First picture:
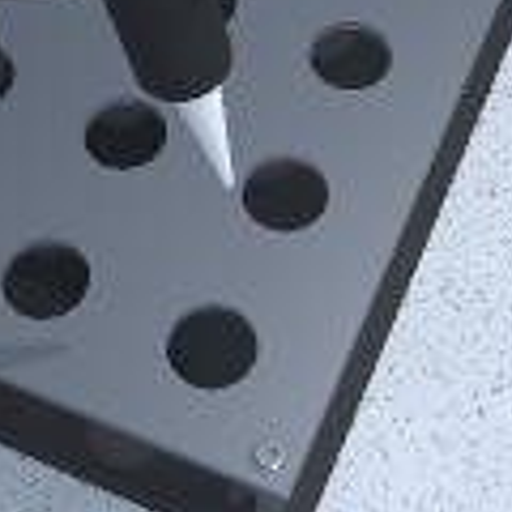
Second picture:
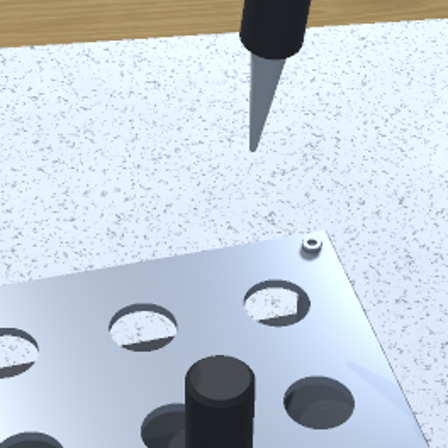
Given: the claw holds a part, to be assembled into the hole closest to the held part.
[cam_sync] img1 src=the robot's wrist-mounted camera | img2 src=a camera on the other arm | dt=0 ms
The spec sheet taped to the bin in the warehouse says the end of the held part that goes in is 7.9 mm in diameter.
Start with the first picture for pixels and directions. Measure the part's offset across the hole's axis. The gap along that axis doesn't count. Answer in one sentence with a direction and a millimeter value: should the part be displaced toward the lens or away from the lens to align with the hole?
It should be displaced 6 mm toward the lens.

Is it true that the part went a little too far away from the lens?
Yes

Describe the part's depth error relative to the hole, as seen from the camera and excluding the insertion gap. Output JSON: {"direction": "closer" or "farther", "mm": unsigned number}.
{"direction": "farther", "mm": 6}

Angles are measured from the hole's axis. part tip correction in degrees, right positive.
-9

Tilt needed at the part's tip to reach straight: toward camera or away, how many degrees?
Away, 2°

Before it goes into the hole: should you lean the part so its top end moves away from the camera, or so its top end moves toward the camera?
toward

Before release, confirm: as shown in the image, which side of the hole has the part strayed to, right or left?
Right
